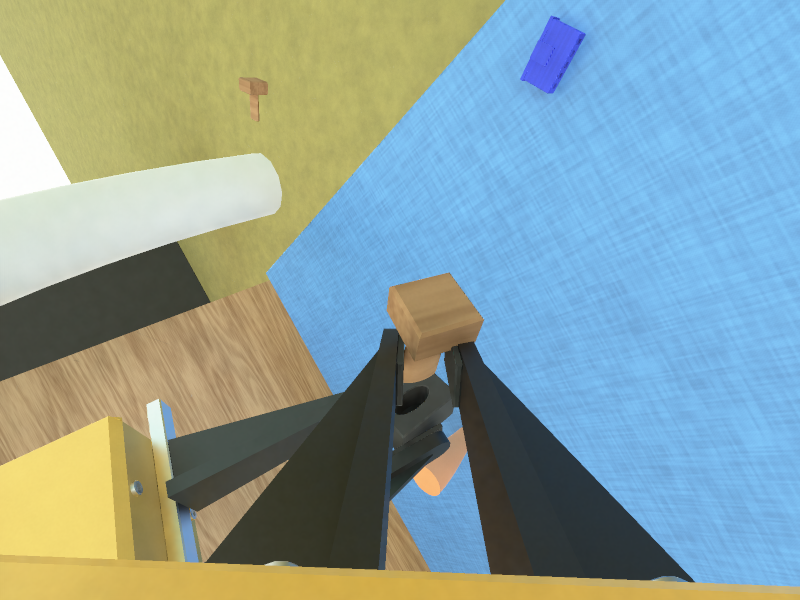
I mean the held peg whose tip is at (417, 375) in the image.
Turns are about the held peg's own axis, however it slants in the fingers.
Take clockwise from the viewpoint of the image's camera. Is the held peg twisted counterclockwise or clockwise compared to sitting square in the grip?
Counterclockwise
